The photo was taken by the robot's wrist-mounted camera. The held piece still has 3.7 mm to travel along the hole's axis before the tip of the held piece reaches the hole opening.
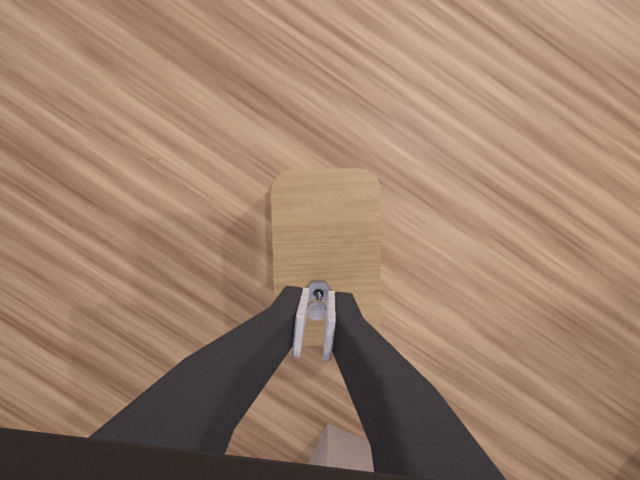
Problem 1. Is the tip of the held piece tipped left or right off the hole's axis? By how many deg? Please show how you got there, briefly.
Tip at (318, 295)
20 mm back along its center line: (316, 309)
If it were straight, that would be at (316, 309)
The difference has a component of 0.0 px left
At about 2.75 px/mm, that's 0.0 / 2.75 = 0.0 mm
Its rear end leans asin(0.0 / 20) = 0° that way
Answer: 0°
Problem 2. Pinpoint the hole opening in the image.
(318, 294)
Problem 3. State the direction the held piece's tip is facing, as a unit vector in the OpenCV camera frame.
[0.03, -0.15, 0.99]
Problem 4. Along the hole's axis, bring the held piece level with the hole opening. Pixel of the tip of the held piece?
(318, 292)
